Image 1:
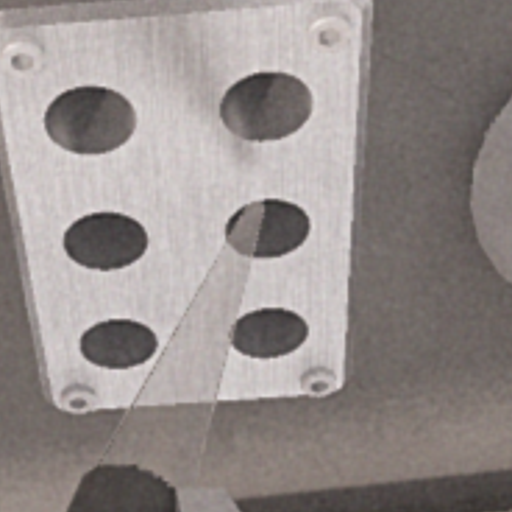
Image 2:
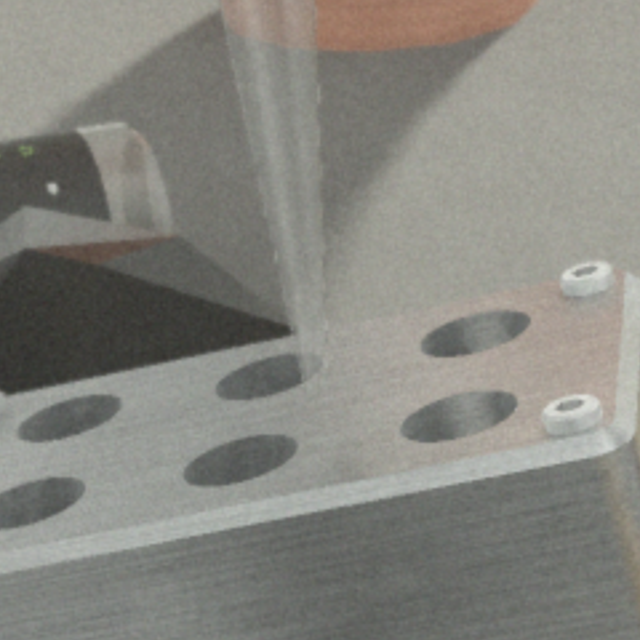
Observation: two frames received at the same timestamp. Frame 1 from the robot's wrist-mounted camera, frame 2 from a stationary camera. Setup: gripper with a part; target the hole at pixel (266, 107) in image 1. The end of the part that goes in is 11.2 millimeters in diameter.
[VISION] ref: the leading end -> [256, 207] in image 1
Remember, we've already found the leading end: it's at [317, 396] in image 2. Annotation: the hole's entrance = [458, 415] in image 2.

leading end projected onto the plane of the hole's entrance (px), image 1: [253, 184]

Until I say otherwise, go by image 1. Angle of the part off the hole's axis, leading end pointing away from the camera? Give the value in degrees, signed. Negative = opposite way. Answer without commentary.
7.1

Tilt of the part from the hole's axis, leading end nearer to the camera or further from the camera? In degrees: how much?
further, 7.1°

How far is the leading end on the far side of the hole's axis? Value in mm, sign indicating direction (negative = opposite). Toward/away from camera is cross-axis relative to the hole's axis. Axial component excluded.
13

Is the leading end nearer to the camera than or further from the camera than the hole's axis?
further
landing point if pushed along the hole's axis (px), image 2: [328, 435]
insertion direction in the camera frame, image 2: [0.28, 0.93, 0.22]
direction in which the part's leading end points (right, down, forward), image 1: [0.33, -0.63, 0.70]

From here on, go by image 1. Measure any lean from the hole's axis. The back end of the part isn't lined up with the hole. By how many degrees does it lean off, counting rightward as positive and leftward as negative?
-19.8°

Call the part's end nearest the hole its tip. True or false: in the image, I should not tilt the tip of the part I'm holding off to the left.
False
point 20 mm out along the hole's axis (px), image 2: [405, 225]
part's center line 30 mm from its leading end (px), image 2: [279, 92]
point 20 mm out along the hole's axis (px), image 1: [283, 222]

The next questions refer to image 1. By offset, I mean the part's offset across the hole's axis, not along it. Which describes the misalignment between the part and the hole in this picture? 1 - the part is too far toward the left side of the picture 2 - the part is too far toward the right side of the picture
1

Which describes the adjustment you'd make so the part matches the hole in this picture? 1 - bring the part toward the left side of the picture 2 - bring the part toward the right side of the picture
2
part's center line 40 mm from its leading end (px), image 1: [161, 437]

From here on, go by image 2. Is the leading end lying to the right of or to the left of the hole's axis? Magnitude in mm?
left, 13 mm

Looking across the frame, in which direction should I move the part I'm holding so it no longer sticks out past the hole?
To the right.
